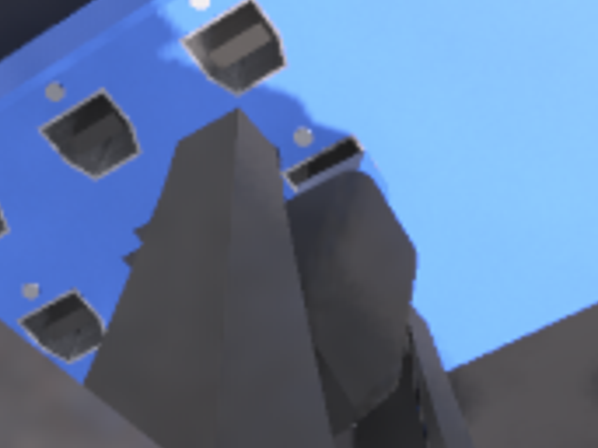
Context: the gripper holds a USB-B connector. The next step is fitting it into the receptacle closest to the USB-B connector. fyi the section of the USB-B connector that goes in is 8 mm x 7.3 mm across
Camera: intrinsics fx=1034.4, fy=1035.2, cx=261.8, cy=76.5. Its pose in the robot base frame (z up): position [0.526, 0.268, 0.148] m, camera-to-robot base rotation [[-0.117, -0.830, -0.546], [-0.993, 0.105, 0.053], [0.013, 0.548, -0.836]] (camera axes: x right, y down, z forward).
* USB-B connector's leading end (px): (351, 195)
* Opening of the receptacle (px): (338, 182)
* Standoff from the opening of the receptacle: 3.8 mm
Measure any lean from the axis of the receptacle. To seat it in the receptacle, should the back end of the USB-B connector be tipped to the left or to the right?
right
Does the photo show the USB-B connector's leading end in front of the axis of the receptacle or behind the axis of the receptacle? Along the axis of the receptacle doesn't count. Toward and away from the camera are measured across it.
In front
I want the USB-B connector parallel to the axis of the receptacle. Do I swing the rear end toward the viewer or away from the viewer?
Away
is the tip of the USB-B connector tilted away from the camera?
yes
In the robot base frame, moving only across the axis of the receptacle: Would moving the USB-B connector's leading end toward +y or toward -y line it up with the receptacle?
+y
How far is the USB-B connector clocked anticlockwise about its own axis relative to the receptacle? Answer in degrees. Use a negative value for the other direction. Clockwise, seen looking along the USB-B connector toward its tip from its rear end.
-1.1
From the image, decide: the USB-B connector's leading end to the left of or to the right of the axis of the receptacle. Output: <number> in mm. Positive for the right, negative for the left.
1.3
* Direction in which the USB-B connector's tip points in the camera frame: [0.21, -0.25, 0.95]
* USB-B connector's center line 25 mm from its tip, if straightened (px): (350, 361)
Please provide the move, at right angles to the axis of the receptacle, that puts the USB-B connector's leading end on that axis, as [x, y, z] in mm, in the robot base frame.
[-0.6, 1.4, 0.0]
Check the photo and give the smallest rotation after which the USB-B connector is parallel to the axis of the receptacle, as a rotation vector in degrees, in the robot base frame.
[6, -12, 0]
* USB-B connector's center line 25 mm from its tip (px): (311, 307)
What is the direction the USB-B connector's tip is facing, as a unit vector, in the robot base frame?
[-0.34, -0.18, -0.92]
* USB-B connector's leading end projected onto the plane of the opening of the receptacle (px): (351, 176)
